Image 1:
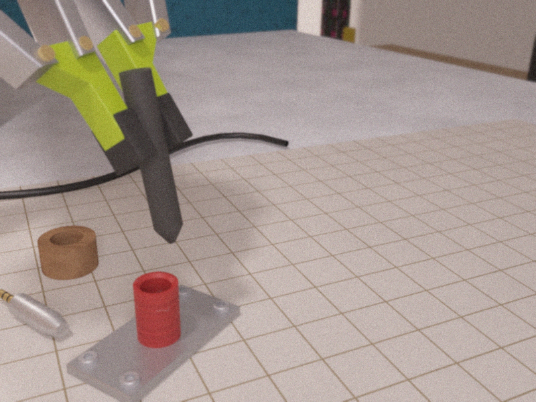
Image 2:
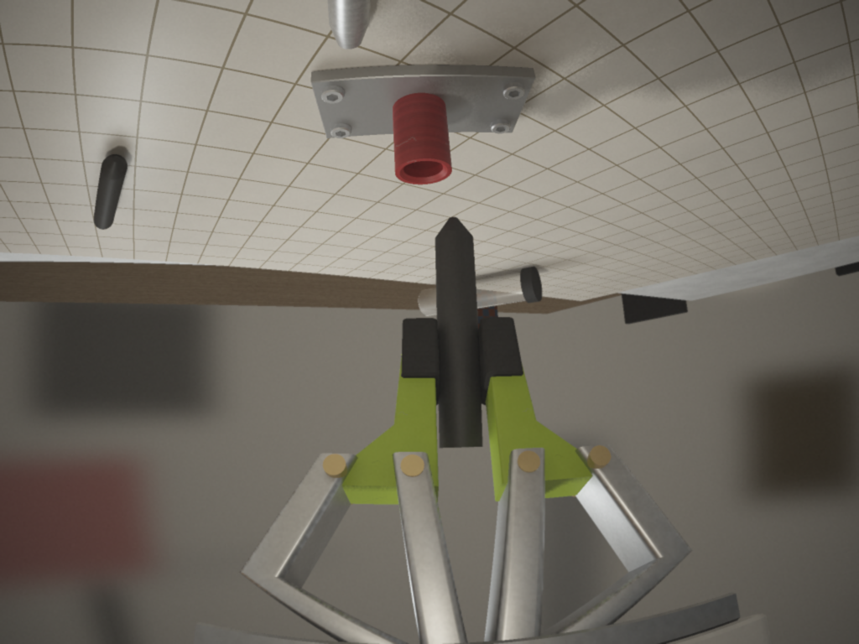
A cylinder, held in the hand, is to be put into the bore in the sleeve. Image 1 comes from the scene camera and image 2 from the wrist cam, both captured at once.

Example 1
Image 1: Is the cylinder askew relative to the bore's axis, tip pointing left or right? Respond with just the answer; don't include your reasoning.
Right
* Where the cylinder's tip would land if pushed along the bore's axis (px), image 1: [173, 275]
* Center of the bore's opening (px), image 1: [155, 282]

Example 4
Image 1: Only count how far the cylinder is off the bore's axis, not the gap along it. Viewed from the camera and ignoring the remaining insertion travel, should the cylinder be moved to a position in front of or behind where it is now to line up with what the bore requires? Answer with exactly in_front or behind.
in_front
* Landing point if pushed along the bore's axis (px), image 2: [449, 174]
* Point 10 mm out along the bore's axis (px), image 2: [425, 204]
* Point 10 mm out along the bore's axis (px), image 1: [154, 258]

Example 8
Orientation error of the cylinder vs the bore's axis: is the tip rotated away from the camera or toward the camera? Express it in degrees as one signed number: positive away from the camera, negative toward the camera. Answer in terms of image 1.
-3

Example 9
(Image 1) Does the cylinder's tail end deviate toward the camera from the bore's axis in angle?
No
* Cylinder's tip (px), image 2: [453, 218]
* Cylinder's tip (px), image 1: [171, 242]
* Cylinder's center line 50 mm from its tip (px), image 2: [459, 399]
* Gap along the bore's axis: 14.0 mm
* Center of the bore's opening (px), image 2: [423, 172]
